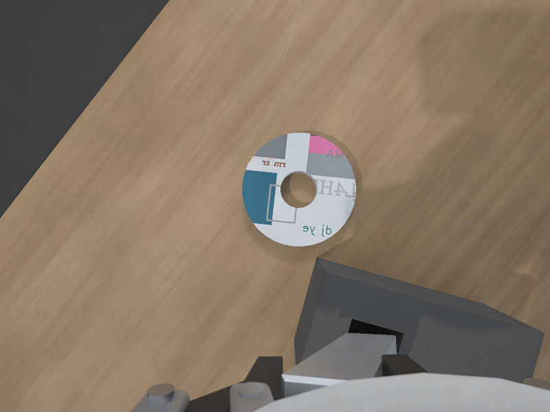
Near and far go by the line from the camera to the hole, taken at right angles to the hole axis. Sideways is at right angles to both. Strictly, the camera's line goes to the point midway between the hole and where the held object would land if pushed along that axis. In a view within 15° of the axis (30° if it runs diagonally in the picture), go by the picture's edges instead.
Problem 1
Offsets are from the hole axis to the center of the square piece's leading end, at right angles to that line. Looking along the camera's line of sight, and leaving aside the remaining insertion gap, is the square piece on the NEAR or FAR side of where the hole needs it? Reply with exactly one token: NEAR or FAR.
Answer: FAR

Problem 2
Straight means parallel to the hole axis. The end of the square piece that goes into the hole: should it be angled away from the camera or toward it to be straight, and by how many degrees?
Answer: Toward the camera, 19°

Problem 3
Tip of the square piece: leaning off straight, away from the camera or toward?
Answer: Away

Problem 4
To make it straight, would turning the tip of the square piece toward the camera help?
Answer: Yes

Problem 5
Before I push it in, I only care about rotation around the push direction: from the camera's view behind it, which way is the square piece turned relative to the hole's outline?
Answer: Counterclockwise

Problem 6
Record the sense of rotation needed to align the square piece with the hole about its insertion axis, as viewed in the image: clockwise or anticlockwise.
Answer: clockwise

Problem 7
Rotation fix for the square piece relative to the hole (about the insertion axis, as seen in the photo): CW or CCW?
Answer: CW

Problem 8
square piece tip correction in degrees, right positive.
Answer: -11

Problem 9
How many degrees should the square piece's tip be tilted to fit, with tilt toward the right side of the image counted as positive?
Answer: -11°

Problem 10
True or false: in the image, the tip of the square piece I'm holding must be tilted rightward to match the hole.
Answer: False

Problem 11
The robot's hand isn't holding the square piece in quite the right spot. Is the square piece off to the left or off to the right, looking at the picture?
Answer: It's off to the left.

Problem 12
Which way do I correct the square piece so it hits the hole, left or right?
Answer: right
